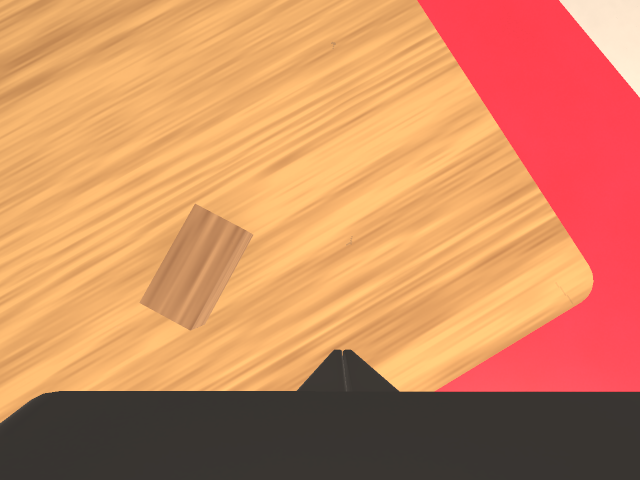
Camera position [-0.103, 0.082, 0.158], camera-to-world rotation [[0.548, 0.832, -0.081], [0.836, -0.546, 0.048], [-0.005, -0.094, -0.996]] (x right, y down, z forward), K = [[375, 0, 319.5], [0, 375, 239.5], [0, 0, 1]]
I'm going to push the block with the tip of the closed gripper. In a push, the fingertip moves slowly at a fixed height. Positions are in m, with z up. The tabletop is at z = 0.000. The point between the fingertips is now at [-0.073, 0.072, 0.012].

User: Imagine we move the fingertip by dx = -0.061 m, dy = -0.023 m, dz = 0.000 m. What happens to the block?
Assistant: It slides, and turns counterclockwise by about 25° (seen from above).
